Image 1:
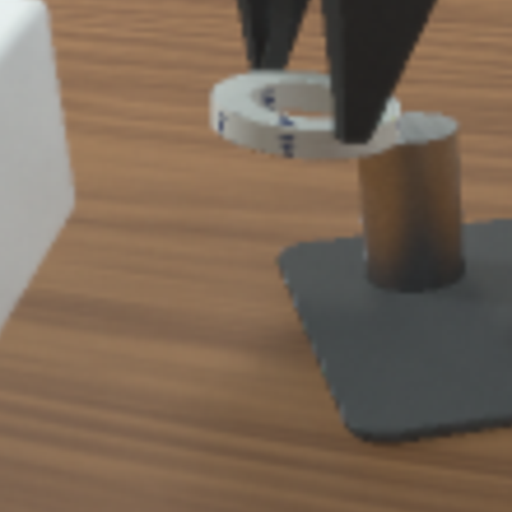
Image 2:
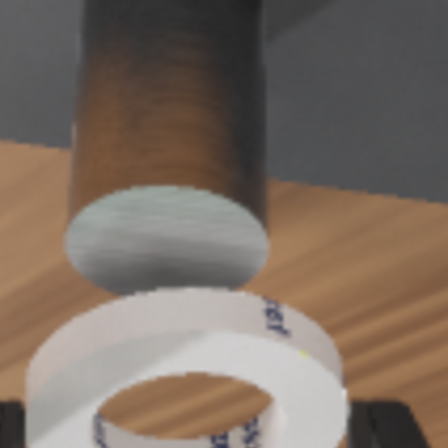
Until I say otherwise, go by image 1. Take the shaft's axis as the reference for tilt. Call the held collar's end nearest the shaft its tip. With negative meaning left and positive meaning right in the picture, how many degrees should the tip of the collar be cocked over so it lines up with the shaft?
8°
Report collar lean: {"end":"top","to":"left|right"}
{"end":"top","to":"right"}
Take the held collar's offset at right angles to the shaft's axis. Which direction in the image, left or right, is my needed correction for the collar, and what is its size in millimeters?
Right, 17.8 mm
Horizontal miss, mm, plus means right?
-17.8 mm
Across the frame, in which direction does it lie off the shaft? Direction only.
left
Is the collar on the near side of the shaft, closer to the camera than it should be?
Yes
